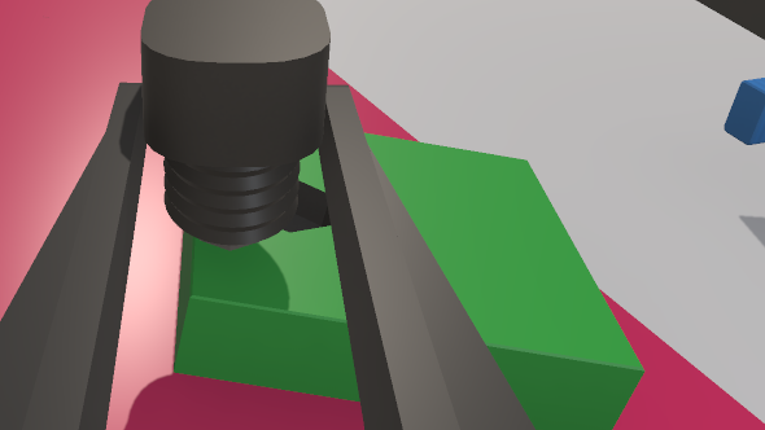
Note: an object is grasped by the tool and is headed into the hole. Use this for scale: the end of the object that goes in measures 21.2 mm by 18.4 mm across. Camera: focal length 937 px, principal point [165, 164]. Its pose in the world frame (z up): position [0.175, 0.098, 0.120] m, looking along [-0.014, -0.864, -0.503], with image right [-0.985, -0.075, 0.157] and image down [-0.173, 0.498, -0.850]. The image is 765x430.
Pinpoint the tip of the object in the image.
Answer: [229, 232]
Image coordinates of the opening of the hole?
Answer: [286, 201]
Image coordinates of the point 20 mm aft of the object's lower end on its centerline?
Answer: [232, 141]
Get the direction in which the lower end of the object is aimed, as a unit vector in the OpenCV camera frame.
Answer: [0.01, 0.87, 0.49]
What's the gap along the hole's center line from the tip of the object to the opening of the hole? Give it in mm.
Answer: 1.1 mm
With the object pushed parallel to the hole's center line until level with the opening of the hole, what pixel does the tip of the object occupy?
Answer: [228, 236]
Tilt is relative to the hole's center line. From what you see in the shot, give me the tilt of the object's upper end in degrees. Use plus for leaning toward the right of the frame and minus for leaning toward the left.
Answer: -10°
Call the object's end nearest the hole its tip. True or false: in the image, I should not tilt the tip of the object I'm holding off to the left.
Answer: False
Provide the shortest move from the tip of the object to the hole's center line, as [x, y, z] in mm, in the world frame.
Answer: [-12.0, -16.8, 0.0]
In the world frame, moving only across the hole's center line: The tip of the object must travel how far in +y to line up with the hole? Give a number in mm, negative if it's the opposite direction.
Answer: -16.8
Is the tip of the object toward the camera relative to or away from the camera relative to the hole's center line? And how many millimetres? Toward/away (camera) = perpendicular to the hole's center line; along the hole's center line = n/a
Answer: 18.3 mm toward
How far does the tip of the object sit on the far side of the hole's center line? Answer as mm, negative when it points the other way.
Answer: -18.3
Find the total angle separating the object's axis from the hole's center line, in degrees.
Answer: 10
